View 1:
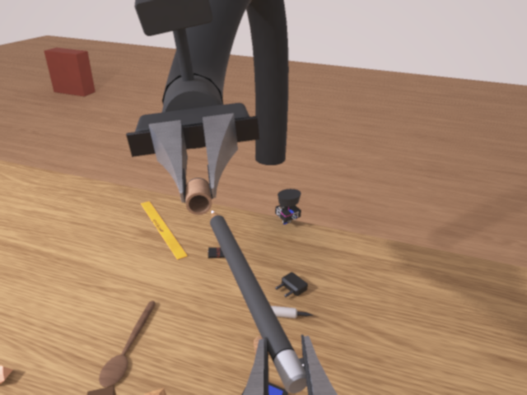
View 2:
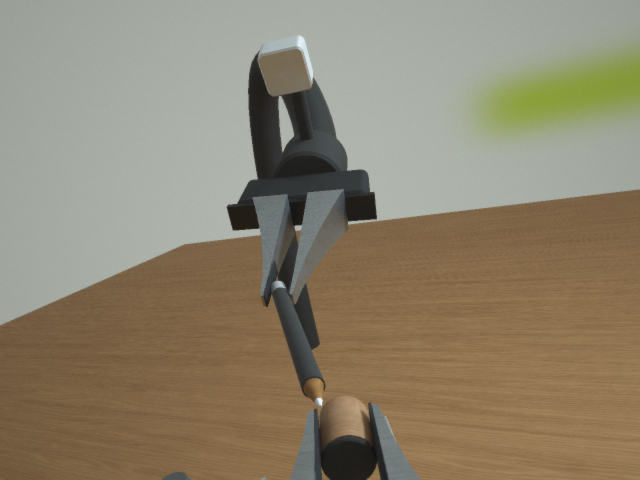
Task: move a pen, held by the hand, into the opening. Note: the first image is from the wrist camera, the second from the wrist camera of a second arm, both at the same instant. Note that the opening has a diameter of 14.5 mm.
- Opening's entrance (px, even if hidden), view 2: (343, 417)
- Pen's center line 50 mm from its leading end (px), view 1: (232, 251)
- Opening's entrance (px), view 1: (198, 204)
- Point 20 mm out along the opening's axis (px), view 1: (199, 218)
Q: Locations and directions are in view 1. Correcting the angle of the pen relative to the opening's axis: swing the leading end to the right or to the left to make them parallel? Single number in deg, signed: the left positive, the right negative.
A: -10
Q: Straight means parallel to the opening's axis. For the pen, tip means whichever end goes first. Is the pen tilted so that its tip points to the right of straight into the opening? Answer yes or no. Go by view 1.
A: no
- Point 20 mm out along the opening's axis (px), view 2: (340, 387)
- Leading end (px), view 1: (212, 211)
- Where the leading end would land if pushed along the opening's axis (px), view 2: (321, 423)
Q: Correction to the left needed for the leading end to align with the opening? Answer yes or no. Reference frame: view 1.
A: Yes
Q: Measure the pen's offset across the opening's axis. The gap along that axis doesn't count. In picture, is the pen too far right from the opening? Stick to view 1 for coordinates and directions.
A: Yes
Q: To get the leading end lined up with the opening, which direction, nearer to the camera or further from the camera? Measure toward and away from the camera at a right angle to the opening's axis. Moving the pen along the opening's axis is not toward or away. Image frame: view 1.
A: Nearer
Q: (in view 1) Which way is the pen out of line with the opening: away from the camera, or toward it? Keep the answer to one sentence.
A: It is out of line away from the camera.
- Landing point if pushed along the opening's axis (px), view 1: (211, 203)
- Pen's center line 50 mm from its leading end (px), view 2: (300, 349)
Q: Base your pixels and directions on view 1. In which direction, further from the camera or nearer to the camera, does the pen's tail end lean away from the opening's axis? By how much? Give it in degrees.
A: Nearer, 1°
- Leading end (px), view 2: (320, 406)
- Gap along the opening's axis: 10.8 mm
